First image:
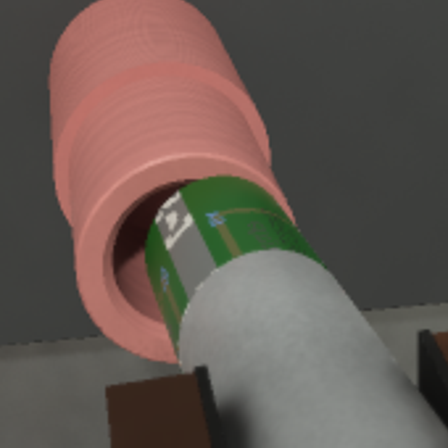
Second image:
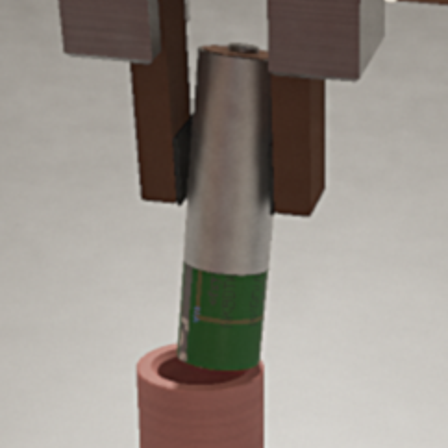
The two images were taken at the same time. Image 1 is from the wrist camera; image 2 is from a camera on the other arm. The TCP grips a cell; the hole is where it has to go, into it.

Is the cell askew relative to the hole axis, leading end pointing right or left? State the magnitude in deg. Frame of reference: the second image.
left, 5 degrees
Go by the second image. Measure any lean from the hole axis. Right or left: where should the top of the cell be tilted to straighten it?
left
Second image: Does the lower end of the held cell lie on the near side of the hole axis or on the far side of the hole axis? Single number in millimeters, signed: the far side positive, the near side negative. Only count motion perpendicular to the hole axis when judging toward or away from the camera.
1
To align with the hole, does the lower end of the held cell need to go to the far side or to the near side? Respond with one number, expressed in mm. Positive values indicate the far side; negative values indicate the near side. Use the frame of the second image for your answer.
-1
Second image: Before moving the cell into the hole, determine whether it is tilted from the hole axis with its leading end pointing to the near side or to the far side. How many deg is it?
near side, 6 degrees
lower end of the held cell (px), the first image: (218, 249)
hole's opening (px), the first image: (189, 261)
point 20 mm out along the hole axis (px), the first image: (219, 370)
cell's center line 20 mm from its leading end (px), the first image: (263, 332)
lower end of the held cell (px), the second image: (218, 358)
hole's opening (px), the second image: (200, 365)
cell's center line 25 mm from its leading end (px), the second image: (227, 245)
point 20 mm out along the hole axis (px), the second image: (198, 278)
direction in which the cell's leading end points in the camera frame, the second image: [-0.13, 0.92, 0.38]
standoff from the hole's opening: 1 mm
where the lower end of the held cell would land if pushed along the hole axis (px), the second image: (218, 363)
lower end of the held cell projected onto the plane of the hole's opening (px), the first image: (216, 243)
